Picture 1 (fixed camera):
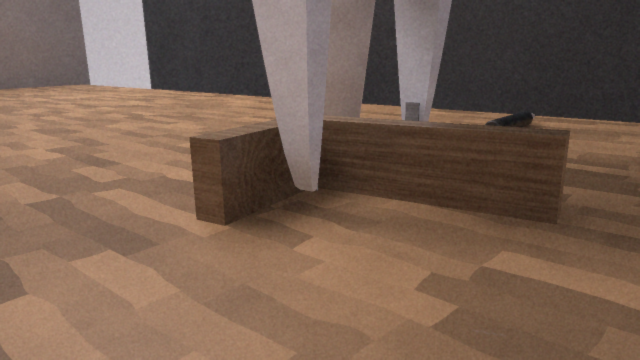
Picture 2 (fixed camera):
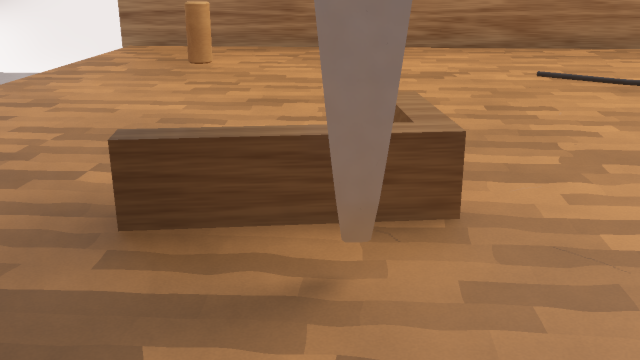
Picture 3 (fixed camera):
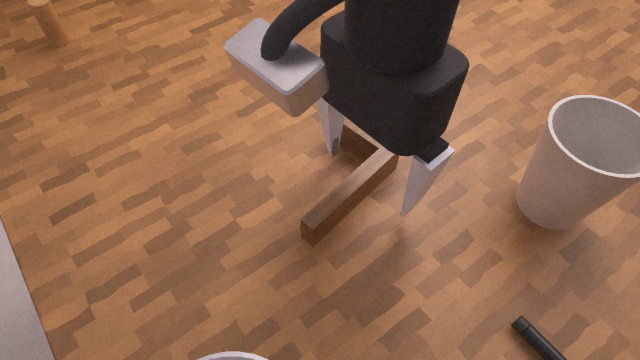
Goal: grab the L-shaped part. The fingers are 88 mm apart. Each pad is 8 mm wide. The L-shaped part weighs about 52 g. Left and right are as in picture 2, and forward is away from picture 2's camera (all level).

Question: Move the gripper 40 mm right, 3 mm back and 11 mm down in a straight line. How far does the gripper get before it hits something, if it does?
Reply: About 15 mm
